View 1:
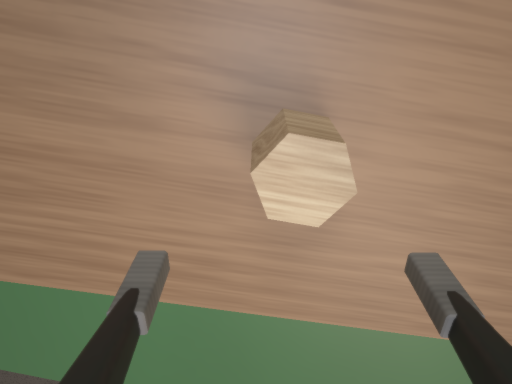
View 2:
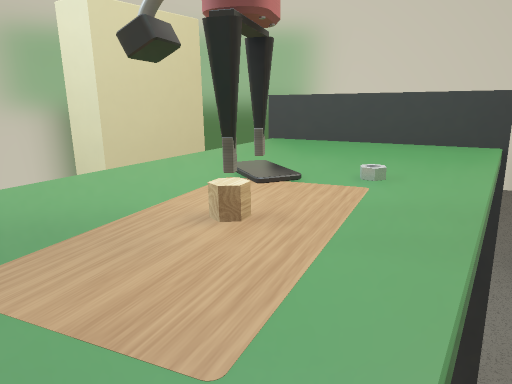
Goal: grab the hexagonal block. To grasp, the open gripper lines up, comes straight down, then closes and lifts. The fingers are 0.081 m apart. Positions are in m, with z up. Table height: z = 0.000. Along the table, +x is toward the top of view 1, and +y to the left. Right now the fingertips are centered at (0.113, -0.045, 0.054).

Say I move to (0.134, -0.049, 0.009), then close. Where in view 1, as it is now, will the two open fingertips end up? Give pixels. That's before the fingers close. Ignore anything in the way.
(199, 154) and (386, 155)

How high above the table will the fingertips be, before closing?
0.009 m

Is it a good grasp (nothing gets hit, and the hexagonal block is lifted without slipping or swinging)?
Yes

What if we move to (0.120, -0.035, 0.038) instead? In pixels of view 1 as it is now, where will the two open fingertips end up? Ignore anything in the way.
(150, 217) and (366, 219)

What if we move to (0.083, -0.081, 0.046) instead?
(272, 306) and (473, 308)

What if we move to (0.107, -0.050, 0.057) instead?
(185, 278) and (421, 280)
